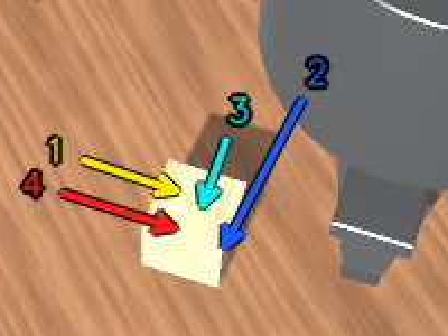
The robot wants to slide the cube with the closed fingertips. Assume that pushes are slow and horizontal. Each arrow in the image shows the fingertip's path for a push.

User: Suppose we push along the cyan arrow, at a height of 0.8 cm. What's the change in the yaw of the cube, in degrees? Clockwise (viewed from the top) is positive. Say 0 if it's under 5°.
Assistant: 0
